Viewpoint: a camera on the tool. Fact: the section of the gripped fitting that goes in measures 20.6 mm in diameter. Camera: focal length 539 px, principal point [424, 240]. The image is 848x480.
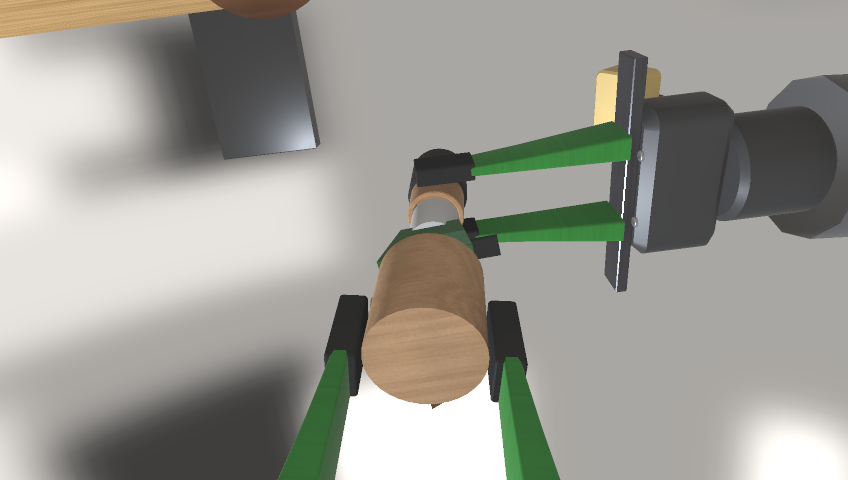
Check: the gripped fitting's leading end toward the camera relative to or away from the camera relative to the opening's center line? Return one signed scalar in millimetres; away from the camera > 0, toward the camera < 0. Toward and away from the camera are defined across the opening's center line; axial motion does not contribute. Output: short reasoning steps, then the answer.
Tip at [435, 218], opening at [435, 217]
Gap along the axis ≈ 17.7 mm
Pushed straight in, it lands at [437, 200]
Its miss has a component of 17.1 px toward the camera
Scale that way ≈ 1.92 px/mm
Offset = 17.1 / 1.92 = 8.9 mm
So: -8.9
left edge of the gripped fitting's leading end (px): [413, 216]
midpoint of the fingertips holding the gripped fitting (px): [427, 317]
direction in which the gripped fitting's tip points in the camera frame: [0.05, -0.51, 0.86]
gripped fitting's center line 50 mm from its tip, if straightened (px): [429, 285]
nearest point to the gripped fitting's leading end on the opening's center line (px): [434, 236]
